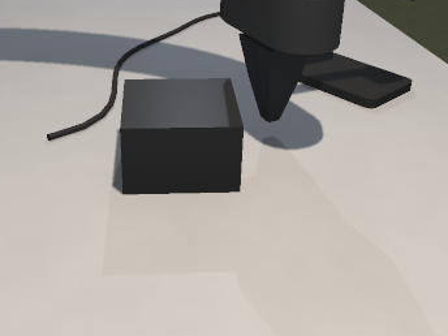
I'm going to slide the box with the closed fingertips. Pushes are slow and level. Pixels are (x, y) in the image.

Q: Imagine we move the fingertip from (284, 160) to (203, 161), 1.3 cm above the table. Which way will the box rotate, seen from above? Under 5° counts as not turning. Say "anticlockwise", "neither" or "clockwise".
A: clockwise
